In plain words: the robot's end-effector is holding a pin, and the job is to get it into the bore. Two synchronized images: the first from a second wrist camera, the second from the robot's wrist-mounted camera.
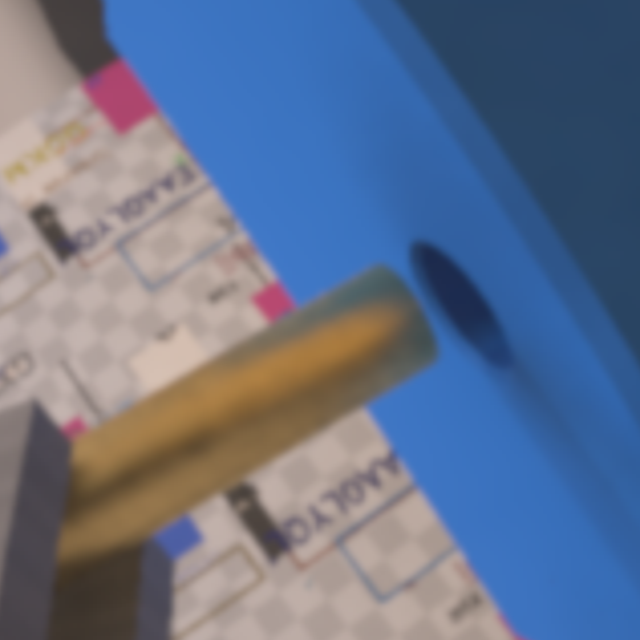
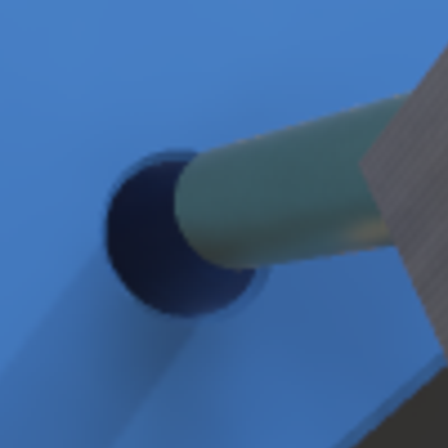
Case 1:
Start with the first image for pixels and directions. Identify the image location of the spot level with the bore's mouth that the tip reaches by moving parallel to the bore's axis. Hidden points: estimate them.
[442, 288]
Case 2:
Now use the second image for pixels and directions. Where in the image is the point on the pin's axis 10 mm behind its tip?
[319, 188]
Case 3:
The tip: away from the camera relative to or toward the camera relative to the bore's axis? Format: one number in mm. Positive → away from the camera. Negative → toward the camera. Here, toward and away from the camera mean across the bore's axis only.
2.1
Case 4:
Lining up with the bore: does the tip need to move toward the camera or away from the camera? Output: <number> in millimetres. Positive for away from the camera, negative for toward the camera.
-2.1
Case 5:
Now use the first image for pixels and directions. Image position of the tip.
[404, 314]
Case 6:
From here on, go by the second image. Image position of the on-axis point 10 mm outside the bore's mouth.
[254, 220]
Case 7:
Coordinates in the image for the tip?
[233, 207]
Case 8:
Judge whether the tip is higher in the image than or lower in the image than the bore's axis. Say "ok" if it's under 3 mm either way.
ok
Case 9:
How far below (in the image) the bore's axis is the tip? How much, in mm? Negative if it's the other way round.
-1.3
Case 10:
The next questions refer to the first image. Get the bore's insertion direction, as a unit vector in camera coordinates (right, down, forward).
[0.82, -0.57, 0.09]
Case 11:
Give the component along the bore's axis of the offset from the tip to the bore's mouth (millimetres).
4.1 mm
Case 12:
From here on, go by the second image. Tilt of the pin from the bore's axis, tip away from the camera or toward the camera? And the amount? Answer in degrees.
toward, 5 degrees
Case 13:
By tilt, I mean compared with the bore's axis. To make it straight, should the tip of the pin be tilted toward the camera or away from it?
The tip should be tilted 5° away from the camera.
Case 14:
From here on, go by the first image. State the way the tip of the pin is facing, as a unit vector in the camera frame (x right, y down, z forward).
[0.84, -0.51, 0.16]
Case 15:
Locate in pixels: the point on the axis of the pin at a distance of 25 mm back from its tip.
[141, 470]
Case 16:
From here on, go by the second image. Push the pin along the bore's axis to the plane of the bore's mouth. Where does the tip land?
[206, 215]
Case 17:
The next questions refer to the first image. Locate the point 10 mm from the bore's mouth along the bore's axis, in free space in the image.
[364, 378]
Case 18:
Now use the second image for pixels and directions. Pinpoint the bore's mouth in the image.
[187, 237]
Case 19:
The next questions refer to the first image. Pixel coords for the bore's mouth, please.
[460, 312]
